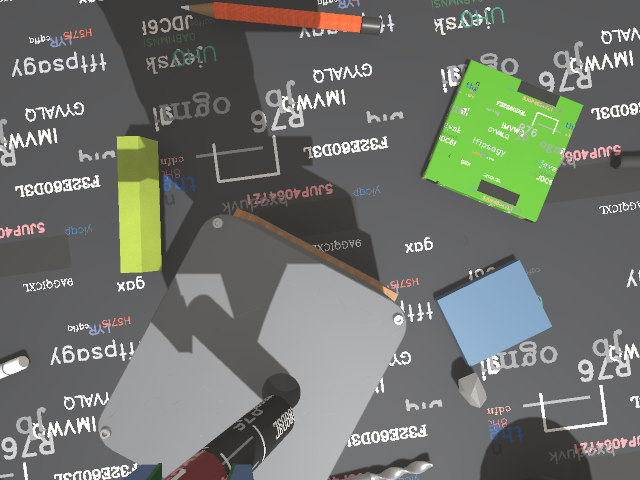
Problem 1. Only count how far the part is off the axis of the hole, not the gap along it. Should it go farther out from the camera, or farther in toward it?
Farther in toward the camera, 4 mm.
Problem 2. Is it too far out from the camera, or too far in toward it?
Too far out from the camera, 4 mm.
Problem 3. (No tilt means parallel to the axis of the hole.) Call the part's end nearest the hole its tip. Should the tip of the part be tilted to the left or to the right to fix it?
The tip should be tilted to the left.
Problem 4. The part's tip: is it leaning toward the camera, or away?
toward
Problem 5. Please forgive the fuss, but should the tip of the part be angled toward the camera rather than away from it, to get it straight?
No
